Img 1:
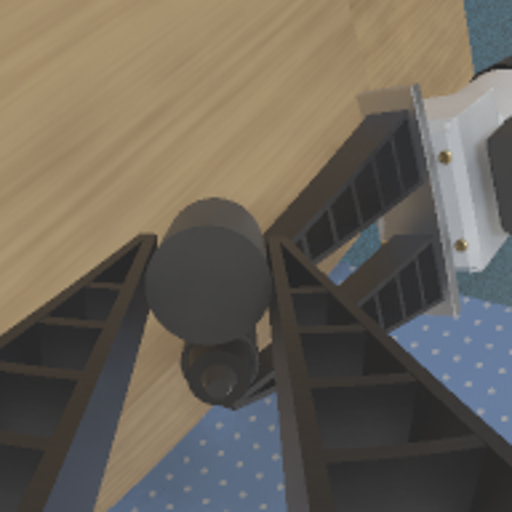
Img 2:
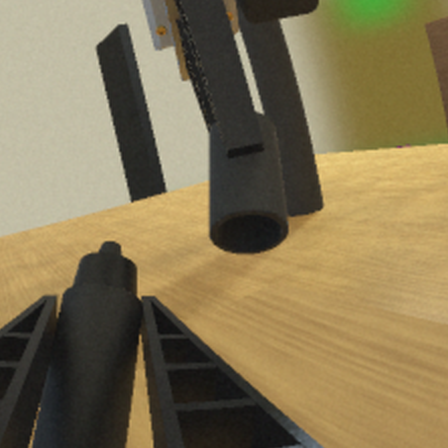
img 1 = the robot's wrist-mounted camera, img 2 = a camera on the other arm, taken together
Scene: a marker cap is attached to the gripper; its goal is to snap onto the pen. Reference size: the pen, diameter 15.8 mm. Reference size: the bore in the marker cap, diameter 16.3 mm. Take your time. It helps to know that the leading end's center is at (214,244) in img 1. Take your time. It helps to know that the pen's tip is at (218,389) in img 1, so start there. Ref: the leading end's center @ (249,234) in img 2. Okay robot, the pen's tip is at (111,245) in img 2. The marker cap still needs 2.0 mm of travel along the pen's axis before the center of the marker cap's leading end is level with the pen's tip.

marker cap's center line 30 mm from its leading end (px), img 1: (209,280)
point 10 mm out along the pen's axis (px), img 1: (216,409)
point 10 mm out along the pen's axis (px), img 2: (116,213)
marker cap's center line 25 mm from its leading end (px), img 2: (244,157)
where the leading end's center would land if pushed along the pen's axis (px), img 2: (249,241)
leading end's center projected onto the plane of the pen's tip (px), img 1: (214,242)
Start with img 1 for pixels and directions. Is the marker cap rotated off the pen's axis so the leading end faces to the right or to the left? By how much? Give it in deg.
0°
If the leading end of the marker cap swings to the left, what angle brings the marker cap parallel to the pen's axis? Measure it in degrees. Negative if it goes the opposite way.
0
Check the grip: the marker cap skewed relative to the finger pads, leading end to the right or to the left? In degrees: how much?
0°
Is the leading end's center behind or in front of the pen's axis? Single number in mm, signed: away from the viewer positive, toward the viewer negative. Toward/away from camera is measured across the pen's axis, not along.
-33.9
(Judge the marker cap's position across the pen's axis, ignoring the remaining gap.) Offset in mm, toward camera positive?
33.9 mm
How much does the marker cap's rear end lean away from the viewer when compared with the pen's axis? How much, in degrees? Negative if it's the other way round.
0
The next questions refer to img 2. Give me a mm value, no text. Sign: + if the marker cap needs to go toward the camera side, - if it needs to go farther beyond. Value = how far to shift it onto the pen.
-4.9
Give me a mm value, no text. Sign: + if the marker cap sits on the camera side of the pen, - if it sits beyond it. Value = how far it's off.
4.9
